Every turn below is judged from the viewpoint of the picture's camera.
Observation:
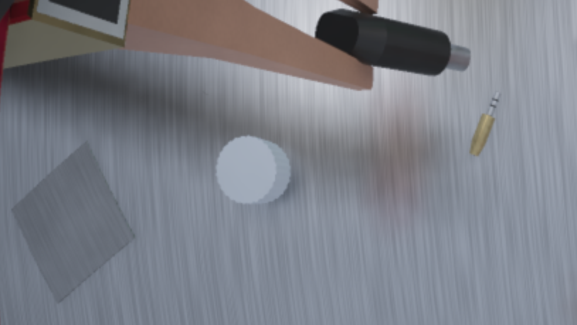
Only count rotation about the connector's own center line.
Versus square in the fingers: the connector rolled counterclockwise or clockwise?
clockwise
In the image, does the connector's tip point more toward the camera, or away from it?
away
